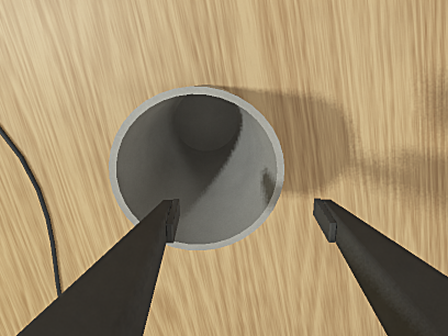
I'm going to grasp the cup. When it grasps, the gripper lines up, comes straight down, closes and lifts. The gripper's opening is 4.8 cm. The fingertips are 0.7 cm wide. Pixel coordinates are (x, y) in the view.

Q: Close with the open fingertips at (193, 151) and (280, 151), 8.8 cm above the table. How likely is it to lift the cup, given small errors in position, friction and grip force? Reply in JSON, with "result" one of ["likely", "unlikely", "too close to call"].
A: {"result": "likely"}
